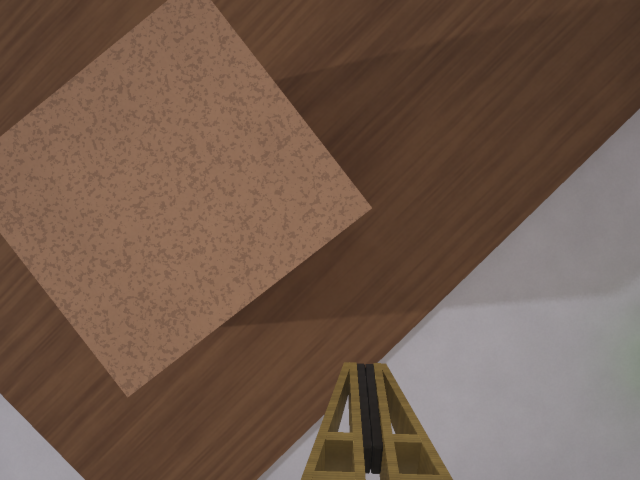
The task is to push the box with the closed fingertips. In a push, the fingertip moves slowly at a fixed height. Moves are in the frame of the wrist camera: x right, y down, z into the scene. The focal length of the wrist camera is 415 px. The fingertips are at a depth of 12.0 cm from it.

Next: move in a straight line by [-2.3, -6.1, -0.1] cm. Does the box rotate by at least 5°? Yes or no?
Yes

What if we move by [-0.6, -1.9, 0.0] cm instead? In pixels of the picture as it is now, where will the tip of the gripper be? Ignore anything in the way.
[343, 310]

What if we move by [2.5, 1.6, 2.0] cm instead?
[433, 403]

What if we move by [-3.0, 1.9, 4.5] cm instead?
[277, 386]
